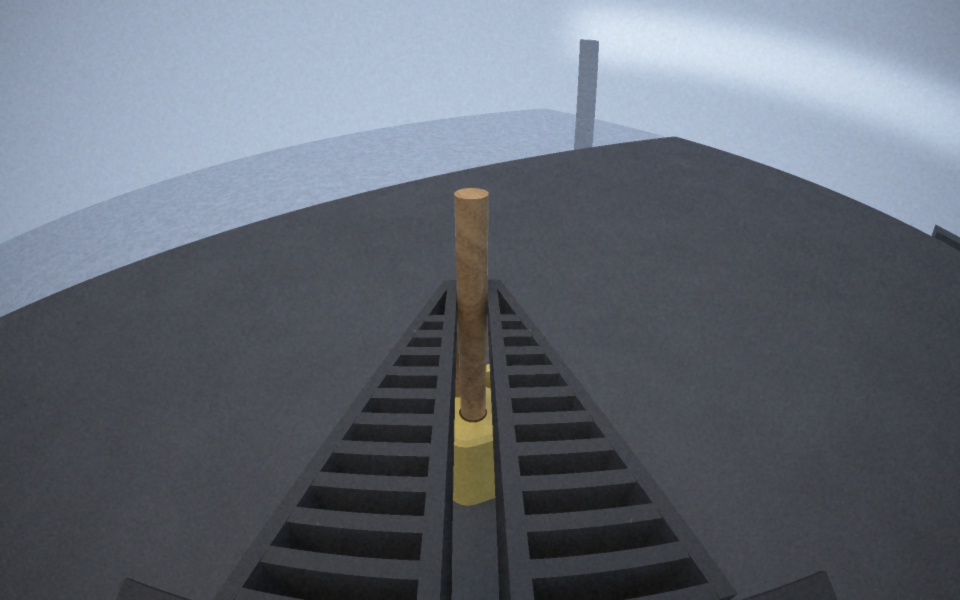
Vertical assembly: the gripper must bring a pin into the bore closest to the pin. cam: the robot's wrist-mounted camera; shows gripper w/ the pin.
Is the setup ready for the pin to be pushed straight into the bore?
Yes. It's lined up and straight, so push it straight in.
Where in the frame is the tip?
(473, 411)
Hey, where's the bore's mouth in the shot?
(473, 412)
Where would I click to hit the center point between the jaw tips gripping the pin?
(472, 287)
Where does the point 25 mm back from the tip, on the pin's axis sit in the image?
(472, 356)
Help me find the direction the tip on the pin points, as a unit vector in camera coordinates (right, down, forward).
[0.00, 0.85, 0.53]
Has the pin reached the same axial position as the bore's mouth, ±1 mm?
yes
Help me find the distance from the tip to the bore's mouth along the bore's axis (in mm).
0.2
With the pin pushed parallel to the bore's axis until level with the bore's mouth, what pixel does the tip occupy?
(473, 411)
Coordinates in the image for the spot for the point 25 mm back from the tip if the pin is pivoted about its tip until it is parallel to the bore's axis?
(472, 356)
